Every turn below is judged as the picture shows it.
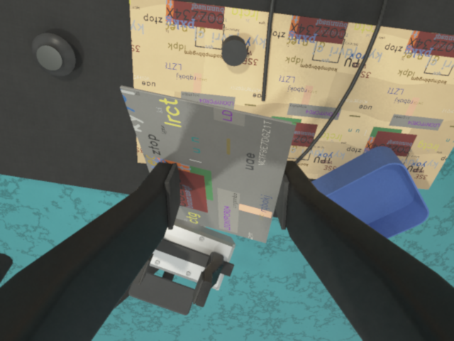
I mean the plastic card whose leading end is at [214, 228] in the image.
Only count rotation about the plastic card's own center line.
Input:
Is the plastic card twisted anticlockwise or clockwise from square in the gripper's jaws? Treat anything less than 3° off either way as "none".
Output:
Clockwise
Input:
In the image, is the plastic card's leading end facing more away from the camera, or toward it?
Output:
Away
